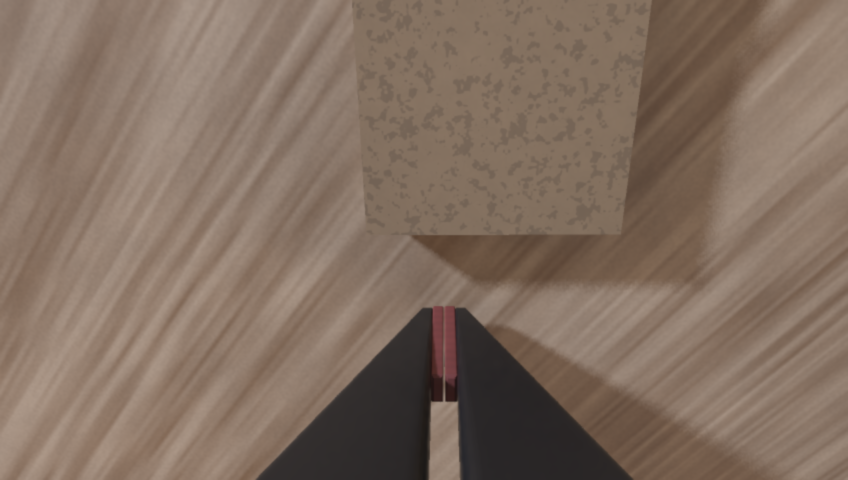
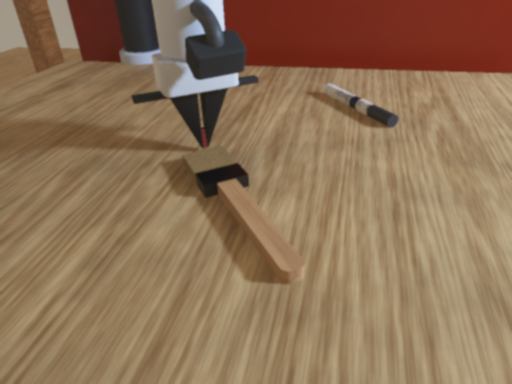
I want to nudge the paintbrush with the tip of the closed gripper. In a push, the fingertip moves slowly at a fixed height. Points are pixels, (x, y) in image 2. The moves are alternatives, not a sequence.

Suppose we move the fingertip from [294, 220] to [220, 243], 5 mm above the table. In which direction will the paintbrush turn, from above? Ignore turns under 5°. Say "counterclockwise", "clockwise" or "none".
clockwise

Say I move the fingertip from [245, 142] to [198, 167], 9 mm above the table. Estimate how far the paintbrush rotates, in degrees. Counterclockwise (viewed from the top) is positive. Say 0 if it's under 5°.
18

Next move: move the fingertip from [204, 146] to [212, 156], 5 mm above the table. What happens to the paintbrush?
It slides along with almost no turn.

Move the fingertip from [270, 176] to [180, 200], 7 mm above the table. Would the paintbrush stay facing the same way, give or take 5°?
No

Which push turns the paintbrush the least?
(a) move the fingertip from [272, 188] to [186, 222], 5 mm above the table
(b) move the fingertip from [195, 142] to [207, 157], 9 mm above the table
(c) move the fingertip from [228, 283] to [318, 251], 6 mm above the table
(b)

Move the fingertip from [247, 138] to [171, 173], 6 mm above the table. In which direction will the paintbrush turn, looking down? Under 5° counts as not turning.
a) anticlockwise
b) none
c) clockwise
a

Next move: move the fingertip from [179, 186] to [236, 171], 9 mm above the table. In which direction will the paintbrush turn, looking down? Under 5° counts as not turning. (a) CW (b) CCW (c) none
a

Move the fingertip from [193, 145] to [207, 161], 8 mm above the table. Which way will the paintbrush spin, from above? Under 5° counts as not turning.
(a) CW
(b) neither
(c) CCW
b

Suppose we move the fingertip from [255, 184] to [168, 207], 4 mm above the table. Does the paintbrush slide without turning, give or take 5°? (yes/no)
no
